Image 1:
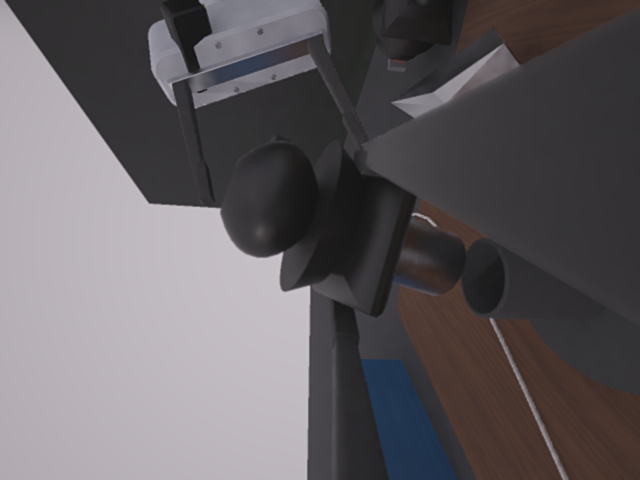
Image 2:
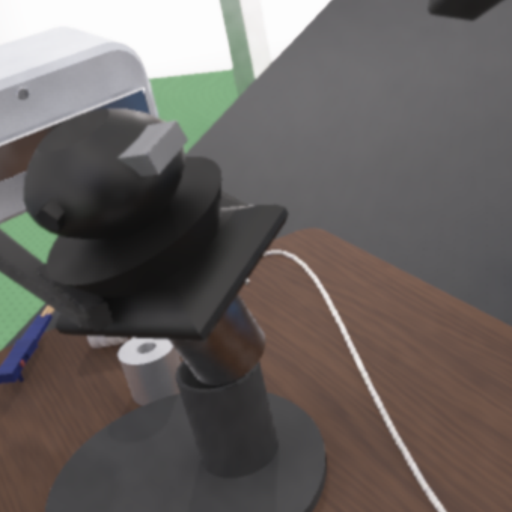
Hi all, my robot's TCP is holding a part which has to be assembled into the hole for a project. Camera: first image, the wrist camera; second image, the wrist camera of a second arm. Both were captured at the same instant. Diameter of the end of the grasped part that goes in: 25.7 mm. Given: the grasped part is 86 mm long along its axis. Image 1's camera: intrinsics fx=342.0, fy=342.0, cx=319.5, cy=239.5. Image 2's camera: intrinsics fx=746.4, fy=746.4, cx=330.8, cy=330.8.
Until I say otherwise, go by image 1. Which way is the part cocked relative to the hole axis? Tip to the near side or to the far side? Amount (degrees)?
Far side, 9°

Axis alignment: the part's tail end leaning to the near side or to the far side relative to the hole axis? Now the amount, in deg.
Near side, 9°

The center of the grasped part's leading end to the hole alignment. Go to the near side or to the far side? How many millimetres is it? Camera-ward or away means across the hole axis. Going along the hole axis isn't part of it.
Near side, 11.1 mm

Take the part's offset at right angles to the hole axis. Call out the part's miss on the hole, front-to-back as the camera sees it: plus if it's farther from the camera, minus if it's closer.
+11.1 mm

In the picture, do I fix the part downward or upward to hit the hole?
Fix it downward in the picture.
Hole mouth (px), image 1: (481, 277)
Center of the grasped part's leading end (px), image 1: (443, 264)
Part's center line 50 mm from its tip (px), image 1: (328, 223)
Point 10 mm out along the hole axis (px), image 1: (455, 276)
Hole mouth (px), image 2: (216, 366)
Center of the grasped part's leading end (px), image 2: (231, 356)
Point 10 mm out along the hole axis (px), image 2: (210, 341)
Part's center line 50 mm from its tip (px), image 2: (148, 238)
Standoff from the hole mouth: 8.9 mm
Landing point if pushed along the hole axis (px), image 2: (237, 378)
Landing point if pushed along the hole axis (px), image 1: (464, 265)
